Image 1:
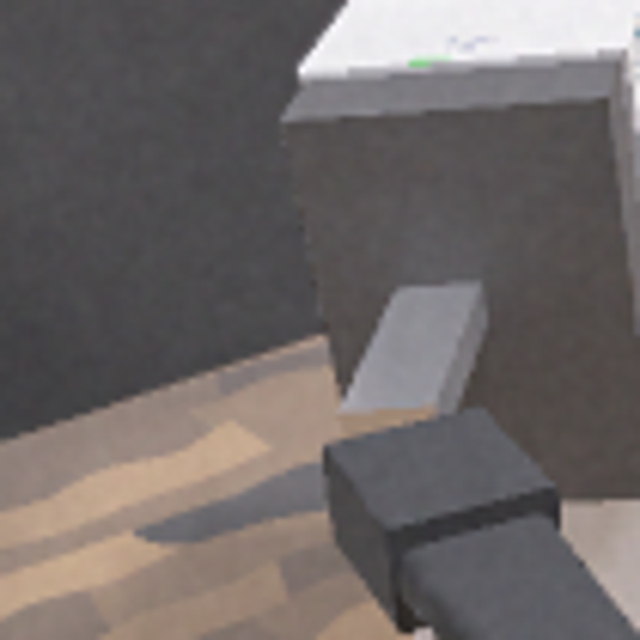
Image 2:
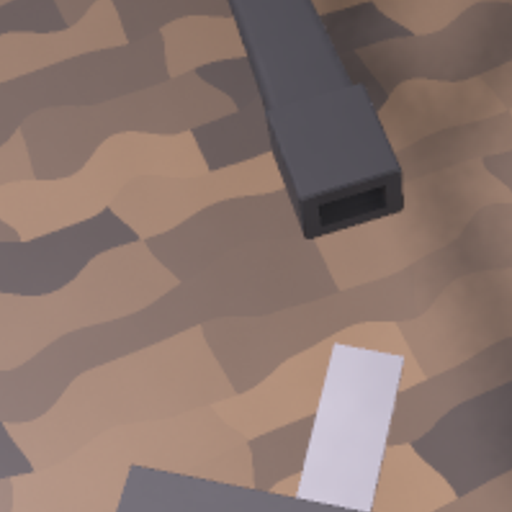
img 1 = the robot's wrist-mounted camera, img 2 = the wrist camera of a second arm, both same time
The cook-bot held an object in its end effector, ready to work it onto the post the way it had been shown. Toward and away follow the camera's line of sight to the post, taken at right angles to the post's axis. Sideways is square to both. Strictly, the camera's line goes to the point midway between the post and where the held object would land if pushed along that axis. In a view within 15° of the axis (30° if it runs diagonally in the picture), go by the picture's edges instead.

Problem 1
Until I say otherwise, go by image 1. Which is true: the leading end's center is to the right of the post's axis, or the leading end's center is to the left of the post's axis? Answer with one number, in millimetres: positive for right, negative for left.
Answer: 2.6
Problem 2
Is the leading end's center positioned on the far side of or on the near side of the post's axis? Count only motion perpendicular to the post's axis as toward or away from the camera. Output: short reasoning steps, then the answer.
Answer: Image 1: leading end at (408, 473), post at (390, 430)
Image 2: leading end at (353, 206), post at (368, 358)
Let g be the gap along the axis, d the offset away from image 1's camera, and s the offset to the right in image 1
s ≈ 2.6 mm
In image 1 it looks 2.6 mm out along the axis: 0.5 g + 0.87 d - 0.01 s = 2.6
In image 2 it looks 17.8 mm out along the axis: 0.89 g - 0.38 d - 0.26 s = 17.8
Solving: g = 17.7 mm, d = -7.2 mm
=> Near side
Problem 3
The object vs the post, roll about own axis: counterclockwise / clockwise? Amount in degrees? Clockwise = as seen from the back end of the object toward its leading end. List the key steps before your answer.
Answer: Across its leading end, its midline runs from (326, 494) to (487, 453)
Matched to the post, that would run from (327, 500) to (486, 448)
So it's rolled about 4° clockwise
=> Clockwise, 4°
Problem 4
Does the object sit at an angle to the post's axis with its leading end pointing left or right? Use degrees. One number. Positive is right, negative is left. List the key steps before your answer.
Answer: Leading end at (408, 473)
20 mm back along its center line: (506, 594)
If it were straight, that would be at (355, 610)
The difference has a component of 135.0 px right
At about 14.46 px/mm, that's 135.0 / 14.46 = 9.3 mm
Its back end leans asin(9.3 / 20) = 28° that way, so its leading end points left
=> -28
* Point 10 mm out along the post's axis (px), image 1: (367, 486)
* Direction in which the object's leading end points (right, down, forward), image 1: [-0.50, -0.45, 0.74]
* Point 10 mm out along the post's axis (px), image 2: (385, 287)
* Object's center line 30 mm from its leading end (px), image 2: (283, 36)
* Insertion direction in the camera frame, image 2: [-0.20, 0.84, -0.51]
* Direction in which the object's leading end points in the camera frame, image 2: [0.32, 0.79, -0.53]
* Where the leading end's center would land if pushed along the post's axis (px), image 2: (321, 329)
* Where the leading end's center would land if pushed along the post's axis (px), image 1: (446, 374)
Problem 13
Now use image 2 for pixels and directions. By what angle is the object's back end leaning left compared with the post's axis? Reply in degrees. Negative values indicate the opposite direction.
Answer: 30
